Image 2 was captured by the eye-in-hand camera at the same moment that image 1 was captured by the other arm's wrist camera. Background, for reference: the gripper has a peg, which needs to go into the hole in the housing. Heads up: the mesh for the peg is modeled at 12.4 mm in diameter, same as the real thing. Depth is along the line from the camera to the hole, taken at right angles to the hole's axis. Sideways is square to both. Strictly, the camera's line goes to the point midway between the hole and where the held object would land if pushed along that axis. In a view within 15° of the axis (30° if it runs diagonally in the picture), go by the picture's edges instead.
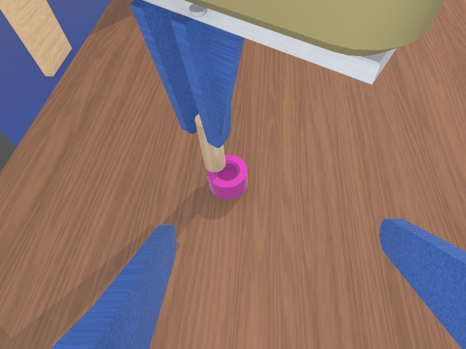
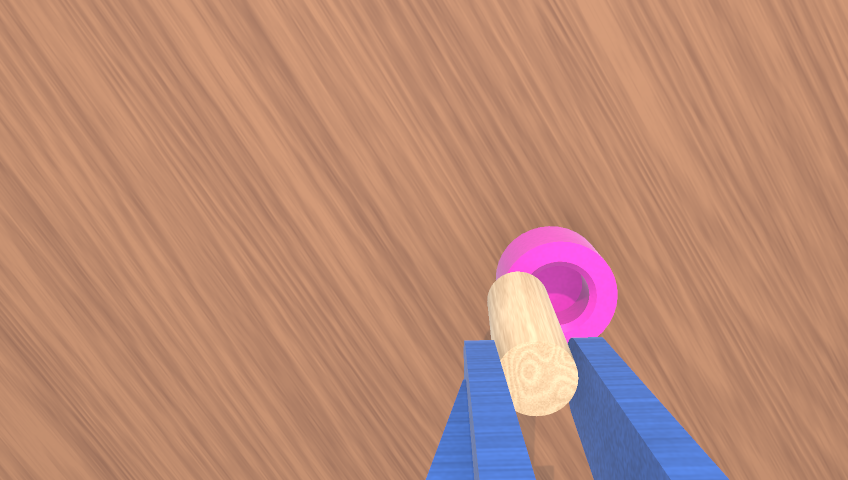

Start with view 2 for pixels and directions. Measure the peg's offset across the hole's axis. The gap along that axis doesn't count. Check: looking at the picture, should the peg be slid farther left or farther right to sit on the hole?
Farther right
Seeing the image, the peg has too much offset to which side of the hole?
The left
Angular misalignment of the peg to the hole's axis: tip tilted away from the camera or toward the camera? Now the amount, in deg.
Away, 1°
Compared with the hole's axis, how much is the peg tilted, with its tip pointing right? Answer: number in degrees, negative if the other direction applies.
1
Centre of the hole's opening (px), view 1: [227, 170]
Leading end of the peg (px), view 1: [215, 164]
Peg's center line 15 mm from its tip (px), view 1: [212, 147]
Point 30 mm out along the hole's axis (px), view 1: [223, 136]
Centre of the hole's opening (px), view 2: [558, 297]
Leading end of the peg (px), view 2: [517, 300]
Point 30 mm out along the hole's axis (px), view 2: [589, 359]
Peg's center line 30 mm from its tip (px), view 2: [532, 360]
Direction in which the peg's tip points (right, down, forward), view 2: [0.06, -0.23, 0.97]
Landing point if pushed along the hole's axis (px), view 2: [517, 299]
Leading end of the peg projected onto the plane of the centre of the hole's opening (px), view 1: [215, 164]
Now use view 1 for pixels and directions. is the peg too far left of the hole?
yes
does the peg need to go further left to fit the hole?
no
